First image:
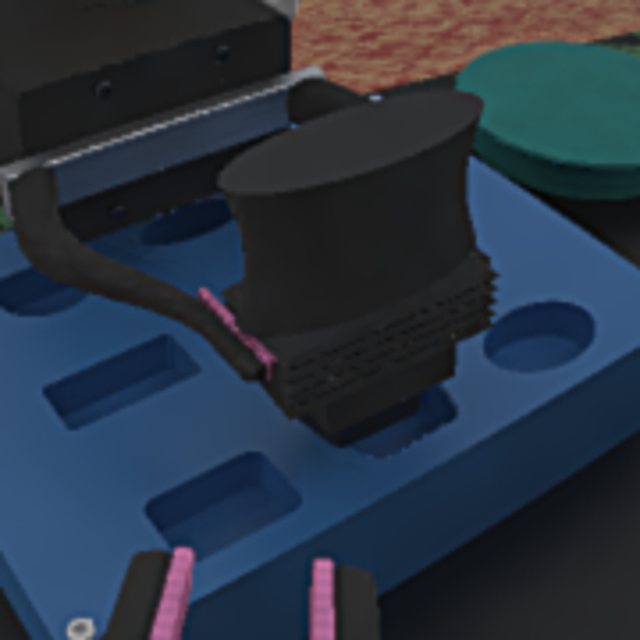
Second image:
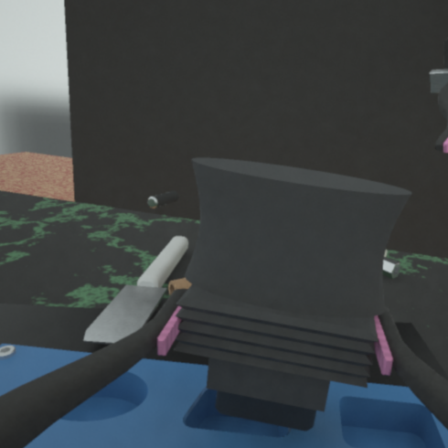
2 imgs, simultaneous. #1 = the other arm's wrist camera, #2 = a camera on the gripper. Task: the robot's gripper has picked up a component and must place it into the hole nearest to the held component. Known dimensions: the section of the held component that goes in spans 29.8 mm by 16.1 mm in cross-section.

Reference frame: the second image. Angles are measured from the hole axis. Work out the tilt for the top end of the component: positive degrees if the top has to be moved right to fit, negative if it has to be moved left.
-2°

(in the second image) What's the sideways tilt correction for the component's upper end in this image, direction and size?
Left, 2°

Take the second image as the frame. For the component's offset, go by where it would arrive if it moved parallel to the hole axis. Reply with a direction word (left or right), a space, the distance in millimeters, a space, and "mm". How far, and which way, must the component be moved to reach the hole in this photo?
left 8.4 mm

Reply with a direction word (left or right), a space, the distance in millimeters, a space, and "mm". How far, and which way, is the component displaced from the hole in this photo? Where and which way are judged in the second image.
right 8.4 mm

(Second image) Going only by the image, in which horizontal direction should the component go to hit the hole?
Leftward

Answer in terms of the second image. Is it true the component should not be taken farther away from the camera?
No

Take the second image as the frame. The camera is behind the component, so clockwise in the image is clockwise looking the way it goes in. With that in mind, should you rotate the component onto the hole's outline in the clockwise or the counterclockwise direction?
Rotate it in the counterclockwise direction.

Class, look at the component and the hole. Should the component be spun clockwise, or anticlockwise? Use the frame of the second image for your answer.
anticlockwise
